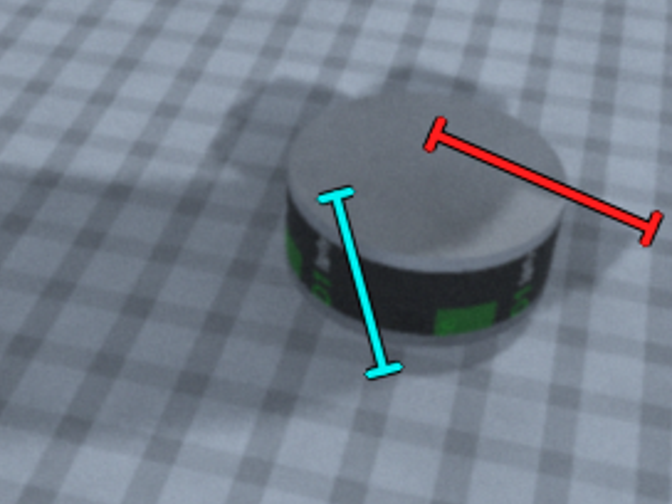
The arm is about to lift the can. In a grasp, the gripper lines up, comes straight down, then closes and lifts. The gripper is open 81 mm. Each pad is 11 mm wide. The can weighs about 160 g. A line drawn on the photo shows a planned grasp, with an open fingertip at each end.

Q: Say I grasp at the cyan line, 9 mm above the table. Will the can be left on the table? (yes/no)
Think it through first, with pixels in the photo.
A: Open fingertips: (335, 195) and (383, 370)
Way in: a finger hits the can at (357, 128).
Answer: yes
